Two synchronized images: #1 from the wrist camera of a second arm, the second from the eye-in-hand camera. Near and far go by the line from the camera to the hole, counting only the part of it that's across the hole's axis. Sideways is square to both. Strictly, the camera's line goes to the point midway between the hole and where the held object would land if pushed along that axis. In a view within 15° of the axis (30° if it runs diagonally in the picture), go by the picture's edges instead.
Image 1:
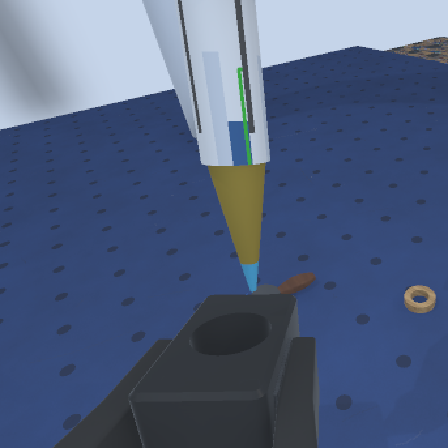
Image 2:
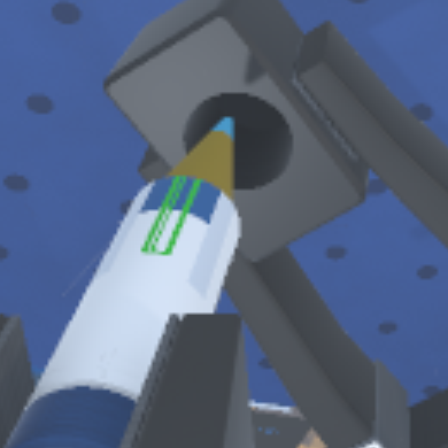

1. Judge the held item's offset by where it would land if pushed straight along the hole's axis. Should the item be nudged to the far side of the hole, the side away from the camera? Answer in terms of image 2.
Yes
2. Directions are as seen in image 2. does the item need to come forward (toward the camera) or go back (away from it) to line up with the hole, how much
back, 9.4 mm
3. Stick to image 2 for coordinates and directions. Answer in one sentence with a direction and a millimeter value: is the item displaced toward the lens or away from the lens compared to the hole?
It is displaced 9.4 mm toward the lens.
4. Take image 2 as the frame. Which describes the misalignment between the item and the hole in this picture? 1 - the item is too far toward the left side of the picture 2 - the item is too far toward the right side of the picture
1
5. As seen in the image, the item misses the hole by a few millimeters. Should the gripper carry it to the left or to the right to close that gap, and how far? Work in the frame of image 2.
To the right, 3.7 mm
